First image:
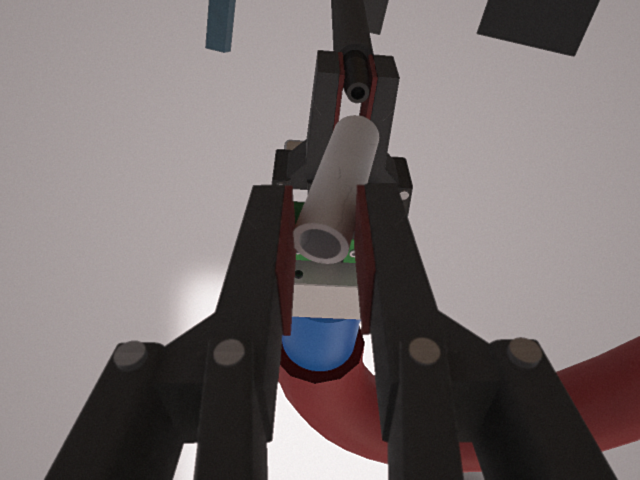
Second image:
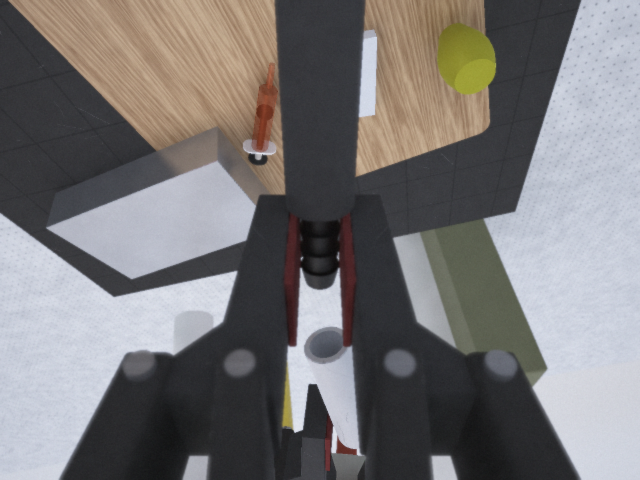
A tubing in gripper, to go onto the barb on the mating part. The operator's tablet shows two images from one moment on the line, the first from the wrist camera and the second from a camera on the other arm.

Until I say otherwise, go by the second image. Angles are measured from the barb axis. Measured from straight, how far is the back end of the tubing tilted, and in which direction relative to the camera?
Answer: 2°, toward the camera
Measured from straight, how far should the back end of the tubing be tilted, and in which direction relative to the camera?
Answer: 2°, away from the camera
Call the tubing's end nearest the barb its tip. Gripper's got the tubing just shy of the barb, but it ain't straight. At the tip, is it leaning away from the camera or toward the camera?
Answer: Away
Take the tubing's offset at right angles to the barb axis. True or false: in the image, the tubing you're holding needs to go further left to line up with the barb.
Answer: True
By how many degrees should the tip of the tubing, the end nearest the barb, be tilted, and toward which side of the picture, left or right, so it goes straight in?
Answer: 14° to the right
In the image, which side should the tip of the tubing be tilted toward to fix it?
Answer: Right
